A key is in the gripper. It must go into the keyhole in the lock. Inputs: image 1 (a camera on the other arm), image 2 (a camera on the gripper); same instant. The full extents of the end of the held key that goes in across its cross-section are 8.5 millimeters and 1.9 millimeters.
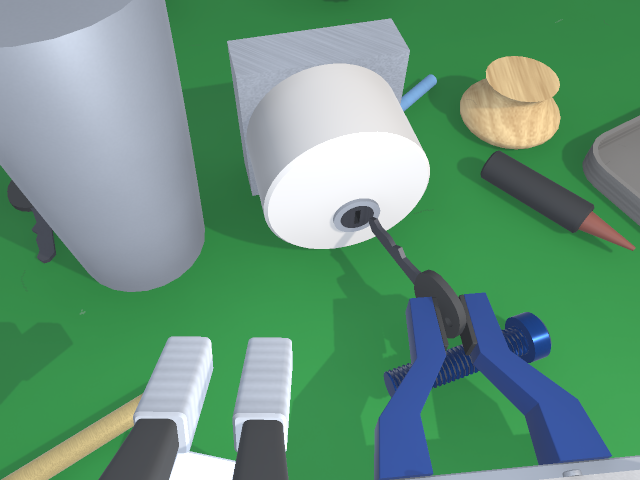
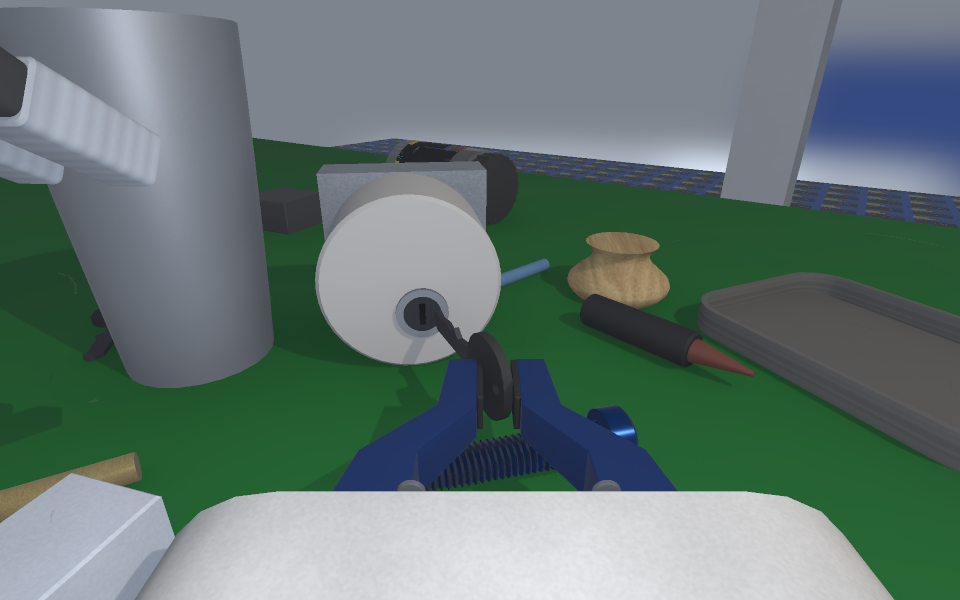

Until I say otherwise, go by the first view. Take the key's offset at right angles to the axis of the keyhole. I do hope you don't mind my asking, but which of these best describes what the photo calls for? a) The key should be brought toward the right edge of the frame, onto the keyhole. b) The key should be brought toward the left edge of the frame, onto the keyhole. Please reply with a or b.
b
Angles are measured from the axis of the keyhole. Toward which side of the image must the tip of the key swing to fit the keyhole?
Right
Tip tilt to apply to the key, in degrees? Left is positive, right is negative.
-15°
